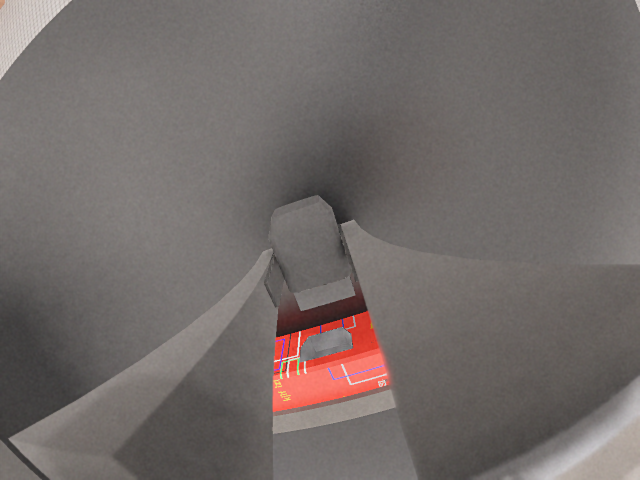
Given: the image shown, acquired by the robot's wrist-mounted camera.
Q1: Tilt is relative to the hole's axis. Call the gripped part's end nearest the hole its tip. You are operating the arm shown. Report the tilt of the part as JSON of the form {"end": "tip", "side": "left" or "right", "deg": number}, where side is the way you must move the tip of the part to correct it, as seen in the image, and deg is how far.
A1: {"end": "tip", "side": "right", "deg": 2}
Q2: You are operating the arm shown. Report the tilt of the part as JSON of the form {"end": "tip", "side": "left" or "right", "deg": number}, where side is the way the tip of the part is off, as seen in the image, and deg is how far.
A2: {"end": "tip", "side": "left", "deg": 2}
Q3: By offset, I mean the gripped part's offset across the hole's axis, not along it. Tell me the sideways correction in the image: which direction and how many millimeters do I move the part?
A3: Left, 7.8 mm
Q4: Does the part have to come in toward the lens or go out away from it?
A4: in
